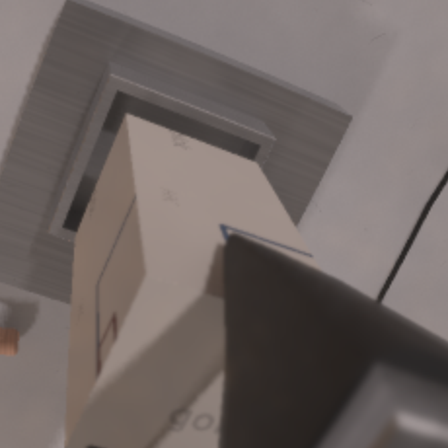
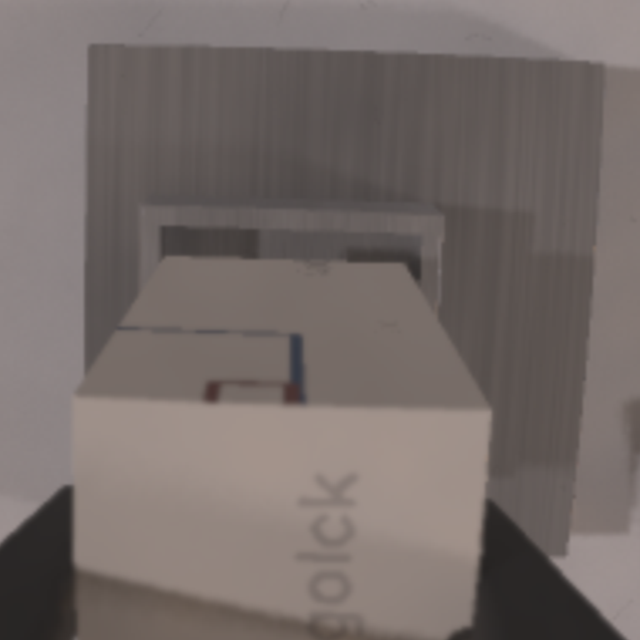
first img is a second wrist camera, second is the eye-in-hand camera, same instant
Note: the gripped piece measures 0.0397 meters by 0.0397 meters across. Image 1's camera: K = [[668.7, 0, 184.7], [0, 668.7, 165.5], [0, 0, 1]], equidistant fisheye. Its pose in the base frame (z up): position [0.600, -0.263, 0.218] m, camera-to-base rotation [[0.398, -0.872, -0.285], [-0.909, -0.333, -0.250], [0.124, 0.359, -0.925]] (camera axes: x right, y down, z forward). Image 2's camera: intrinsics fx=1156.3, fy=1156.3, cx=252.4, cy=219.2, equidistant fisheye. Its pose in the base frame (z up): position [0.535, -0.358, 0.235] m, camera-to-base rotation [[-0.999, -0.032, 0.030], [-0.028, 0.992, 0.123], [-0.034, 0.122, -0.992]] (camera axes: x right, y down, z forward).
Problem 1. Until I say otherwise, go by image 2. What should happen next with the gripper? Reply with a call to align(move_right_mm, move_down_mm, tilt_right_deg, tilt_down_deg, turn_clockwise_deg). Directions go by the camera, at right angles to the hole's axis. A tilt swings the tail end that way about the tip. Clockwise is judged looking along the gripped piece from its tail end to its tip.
align(1.0, -0.1, 0, 0, 0)
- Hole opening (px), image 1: [160, 187]
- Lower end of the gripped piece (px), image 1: [165, 200]
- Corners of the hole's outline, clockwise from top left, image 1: [117, 89], [261, 145], [198, 272], [61, 227]
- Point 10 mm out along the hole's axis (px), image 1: [163, 200]
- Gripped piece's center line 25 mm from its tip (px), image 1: [174, 241]
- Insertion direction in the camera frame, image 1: [-0.12, -0.36, 0.93]
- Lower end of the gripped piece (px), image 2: [280, 375]
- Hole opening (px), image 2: [287, 358]
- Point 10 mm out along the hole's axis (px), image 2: [286, 372]
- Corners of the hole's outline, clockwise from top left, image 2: [160, 225], [422, 234], [408, 482], [157, 474]
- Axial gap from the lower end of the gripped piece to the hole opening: 12.1 mm
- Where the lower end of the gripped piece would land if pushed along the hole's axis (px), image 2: [281, 358]
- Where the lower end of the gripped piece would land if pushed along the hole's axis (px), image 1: [161, 184]
